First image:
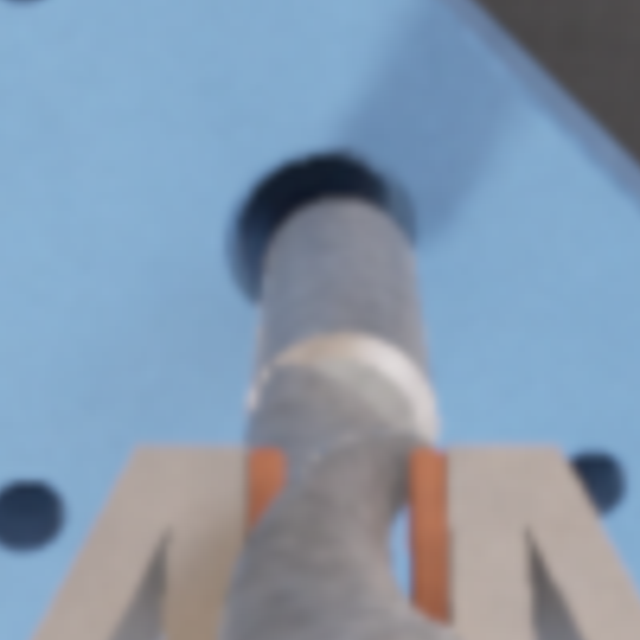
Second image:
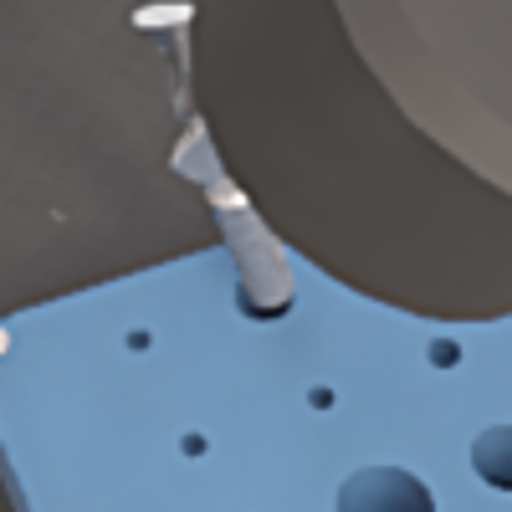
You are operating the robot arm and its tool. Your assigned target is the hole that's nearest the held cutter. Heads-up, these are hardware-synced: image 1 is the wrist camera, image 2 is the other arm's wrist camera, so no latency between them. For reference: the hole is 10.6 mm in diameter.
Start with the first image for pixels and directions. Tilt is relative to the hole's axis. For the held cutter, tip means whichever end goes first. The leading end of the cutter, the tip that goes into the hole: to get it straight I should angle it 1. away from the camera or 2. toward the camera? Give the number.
2

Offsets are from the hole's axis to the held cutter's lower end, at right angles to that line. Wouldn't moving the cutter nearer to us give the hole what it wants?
Yes

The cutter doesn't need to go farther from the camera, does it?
No, it doesn't.

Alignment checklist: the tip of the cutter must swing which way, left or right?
left

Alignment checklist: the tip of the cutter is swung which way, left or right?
right
